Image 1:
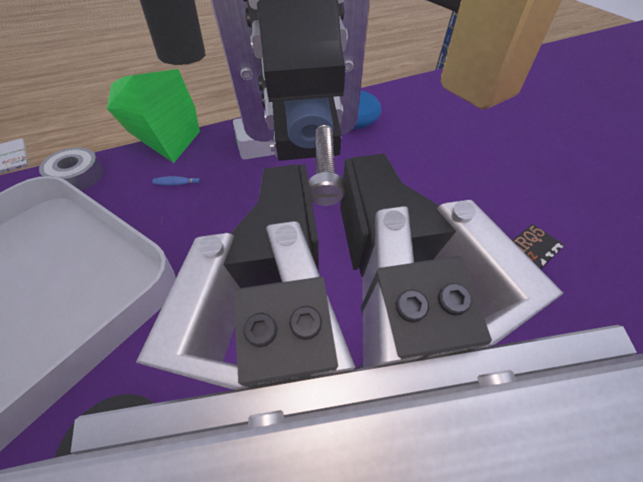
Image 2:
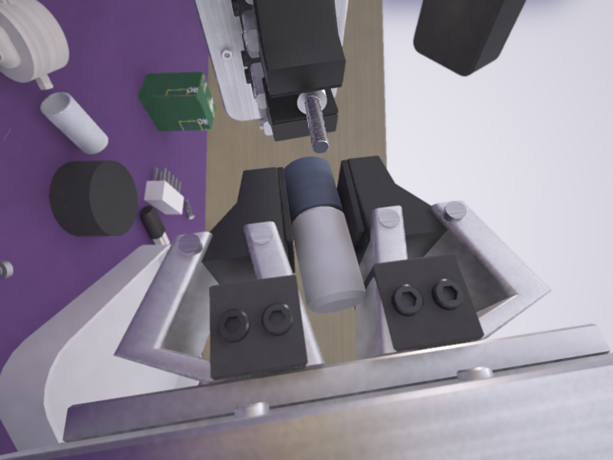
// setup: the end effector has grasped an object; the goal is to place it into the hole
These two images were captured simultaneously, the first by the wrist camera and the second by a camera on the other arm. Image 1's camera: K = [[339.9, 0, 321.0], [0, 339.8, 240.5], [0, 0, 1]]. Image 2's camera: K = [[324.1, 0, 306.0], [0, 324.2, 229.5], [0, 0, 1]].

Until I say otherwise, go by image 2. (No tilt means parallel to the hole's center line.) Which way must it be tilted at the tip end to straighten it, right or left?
right
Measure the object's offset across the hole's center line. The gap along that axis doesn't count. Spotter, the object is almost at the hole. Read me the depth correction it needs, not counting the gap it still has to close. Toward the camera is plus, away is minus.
-2.4 mm
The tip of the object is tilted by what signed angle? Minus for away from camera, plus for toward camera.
+6°
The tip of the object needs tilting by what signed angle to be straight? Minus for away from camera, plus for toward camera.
-6°
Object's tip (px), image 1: (324, 131)
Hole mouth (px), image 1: (310, 133)
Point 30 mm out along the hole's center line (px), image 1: (322, 215)
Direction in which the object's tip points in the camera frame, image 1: [-0.02, -0.85, 0.52]
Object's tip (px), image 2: (320, 147)
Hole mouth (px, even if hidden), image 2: (305, 172)
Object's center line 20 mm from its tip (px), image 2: (312, 102)
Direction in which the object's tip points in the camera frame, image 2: [0.11, 0.84, -0.53]
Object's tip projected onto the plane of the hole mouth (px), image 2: (324, 161)
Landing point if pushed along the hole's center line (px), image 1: (322, 118)
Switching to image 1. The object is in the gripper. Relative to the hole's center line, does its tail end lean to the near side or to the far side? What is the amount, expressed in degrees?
Near side, 5°
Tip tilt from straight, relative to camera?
5° away from the camera.
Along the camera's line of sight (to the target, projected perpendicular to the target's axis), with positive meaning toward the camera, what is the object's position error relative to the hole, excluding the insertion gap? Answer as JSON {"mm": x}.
{"mm": 5.0}
